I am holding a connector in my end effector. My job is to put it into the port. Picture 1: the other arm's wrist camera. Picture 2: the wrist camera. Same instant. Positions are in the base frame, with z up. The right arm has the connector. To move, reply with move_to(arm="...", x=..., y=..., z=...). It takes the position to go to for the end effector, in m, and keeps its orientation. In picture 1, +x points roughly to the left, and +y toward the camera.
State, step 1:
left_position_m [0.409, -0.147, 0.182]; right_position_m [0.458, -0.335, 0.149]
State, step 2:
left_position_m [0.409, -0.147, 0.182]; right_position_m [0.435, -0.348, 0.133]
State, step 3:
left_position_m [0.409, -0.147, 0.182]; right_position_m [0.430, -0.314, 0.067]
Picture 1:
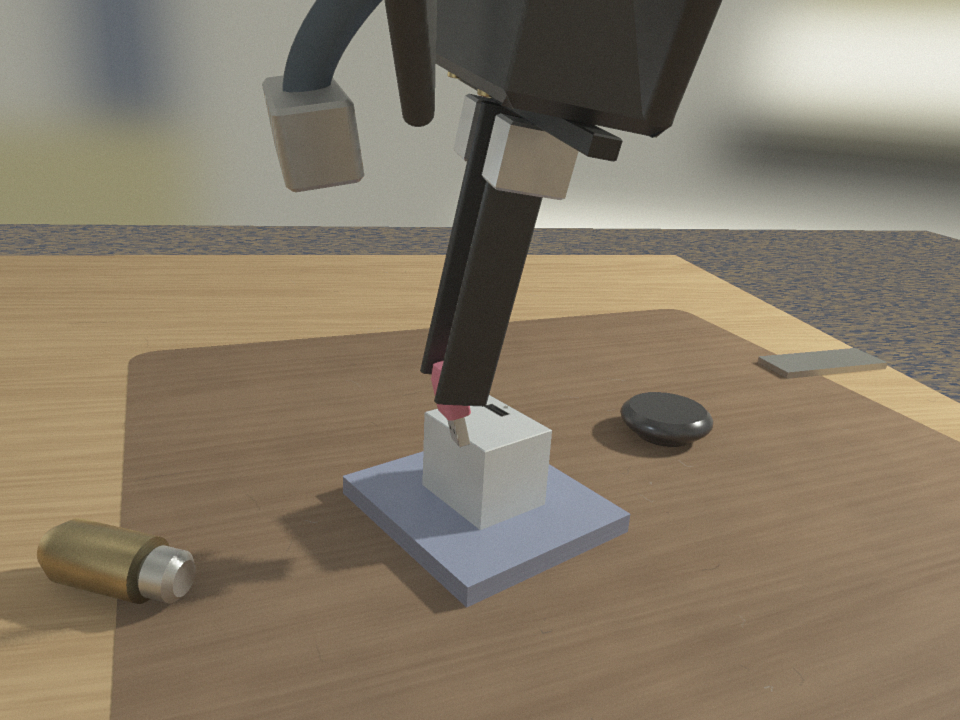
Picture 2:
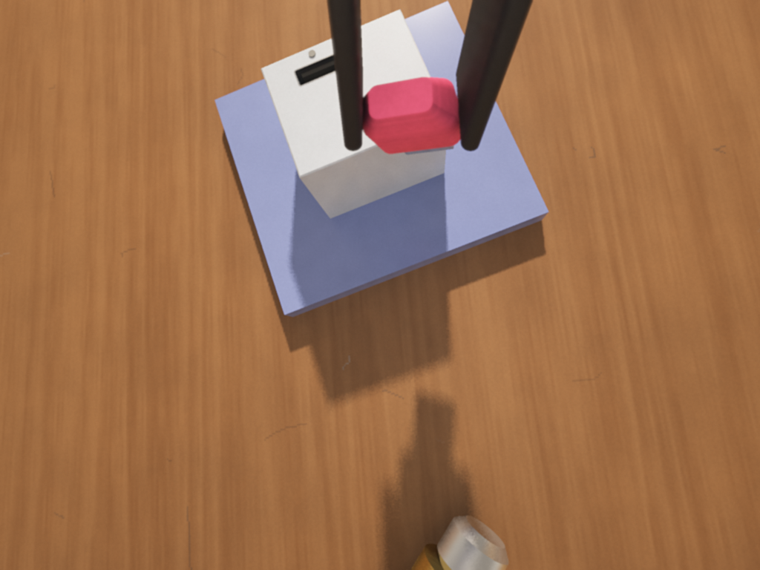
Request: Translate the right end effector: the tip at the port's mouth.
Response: move_to(arm="right", x=0.417, y=-0.350, z=0.064)
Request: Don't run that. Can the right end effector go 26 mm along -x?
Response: move_to(arm="right", x=0.404, y=-0.314, z=0.067)
